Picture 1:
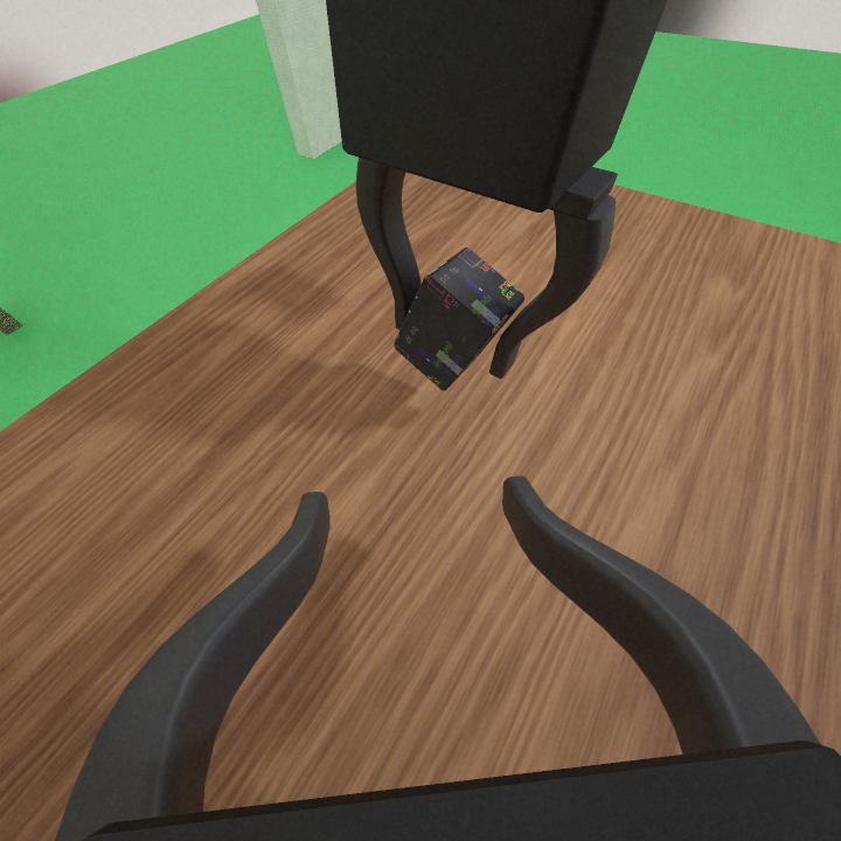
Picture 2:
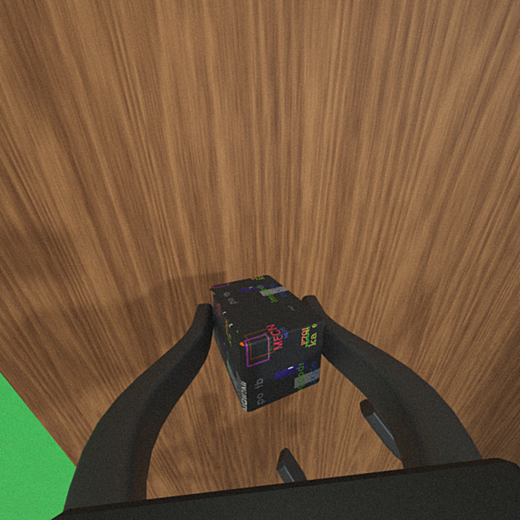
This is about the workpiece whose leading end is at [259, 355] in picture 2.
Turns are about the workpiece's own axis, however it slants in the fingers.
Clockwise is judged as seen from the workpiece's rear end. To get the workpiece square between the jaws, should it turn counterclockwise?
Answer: no

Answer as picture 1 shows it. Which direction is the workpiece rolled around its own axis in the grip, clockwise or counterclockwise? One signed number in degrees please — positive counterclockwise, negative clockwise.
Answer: -20

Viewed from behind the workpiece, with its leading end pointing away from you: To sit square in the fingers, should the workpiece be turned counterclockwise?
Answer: no
